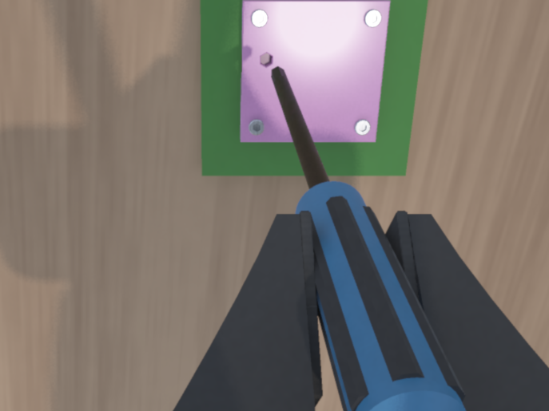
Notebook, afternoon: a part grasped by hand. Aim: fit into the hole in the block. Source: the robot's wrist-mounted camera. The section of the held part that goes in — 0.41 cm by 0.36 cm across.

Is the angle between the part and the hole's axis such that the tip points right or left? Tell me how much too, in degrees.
1.4° left
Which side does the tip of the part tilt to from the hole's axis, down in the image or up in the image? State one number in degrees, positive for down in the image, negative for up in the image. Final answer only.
-8.2
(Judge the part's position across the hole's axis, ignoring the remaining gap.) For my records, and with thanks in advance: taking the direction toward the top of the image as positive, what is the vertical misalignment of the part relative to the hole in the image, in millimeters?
+1 mm
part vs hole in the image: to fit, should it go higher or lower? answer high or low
low
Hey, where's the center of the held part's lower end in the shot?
[277, 72]
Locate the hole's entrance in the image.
[266, 59]
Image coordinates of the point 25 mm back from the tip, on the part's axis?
[287, 100]
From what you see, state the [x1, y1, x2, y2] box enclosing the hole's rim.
[260, 53, 272, 66]
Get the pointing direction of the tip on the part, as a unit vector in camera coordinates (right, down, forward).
[-0.02, -0.55, 0.83]
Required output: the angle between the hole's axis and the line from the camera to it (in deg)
7.7
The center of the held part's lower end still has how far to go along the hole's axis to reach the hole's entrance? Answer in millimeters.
Hard to tell when looking along the axis: probably 24 to 48 mm. A look from the side would help.
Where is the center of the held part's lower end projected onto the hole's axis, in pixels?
[277, 76]
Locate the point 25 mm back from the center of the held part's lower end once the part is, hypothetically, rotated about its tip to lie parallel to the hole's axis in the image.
[286, 86]
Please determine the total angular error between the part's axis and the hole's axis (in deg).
8.4
